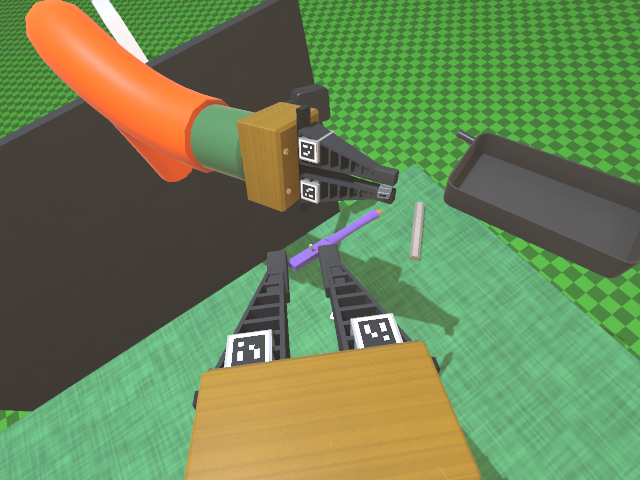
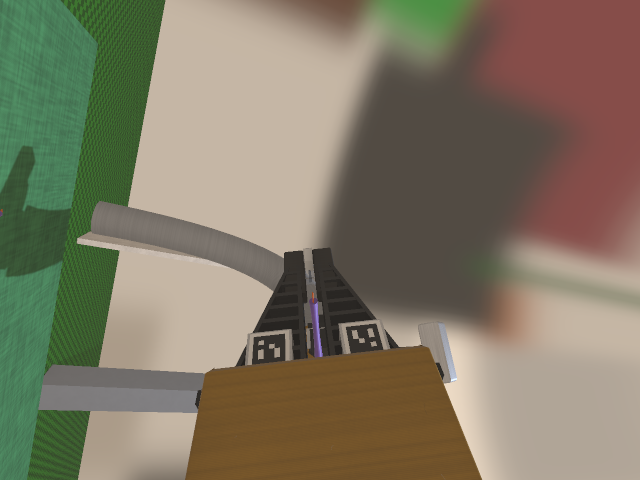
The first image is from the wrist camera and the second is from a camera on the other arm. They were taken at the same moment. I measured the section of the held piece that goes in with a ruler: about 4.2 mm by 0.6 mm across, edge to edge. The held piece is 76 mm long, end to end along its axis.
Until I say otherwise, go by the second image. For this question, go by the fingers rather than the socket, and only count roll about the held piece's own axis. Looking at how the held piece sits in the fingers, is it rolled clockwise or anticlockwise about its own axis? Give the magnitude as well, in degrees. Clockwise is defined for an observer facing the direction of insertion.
Can't tell exactly from this view: probably between 14° clockwise and 24° anticlockwise. A closer look or another angle would help.
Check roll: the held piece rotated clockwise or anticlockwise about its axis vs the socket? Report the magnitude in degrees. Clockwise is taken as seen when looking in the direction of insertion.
Hard to tell from this view: somewhere between 19° clockwise and 19° anticlockwise. A closer look or another angle would help.
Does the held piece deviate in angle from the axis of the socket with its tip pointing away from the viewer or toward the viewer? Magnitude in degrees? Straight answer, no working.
away, 27°
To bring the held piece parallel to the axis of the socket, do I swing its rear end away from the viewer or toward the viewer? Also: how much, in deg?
away, 27°
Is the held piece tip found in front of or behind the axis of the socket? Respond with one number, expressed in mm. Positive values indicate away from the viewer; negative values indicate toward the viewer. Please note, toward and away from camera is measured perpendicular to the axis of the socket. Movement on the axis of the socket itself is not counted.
2
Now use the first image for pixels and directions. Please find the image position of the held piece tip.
(380, 210)
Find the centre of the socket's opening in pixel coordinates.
(382, 195)
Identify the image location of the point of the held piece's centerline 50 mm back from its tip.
(325, 244)
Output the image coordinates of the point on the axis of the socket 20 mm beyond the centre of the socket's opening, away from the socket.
(377, 210)
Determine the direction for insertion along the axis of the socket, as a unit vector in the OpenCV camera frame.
[0.32, -0.58, 0.75]
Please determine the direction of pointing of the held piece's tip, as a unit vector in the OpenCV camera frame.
[0.72, -0.44, 0.54]
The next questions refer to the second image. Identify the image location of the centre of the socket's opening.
(310, 278)
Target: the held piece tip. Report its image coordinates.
(312, 293)
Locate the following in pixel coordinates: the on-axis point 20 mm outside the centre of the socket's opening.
(312, 296)
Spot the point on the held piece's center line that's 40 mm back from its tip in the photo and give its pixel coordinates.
(317, 345)
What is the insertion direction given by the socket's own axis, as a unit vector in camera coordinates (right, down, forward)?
[-0.04, -0.63, -0.77]
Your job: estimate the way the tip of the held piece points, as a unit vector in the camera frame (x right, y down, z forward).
[-0.07, -0.91, -0.40]
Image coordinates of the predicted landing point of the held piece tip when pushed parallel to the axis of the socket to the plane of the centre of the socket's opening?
(310, 276)
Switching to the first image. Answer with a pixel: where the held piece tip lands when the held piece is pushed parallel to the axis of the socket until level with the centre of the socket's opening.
(385, 195)
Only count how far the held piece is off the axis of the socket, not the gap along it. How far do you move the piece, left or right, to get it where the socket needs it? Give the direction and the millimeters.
2 mm left
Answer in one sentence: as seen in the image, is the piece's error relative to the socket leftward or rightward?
Its error is rightward.
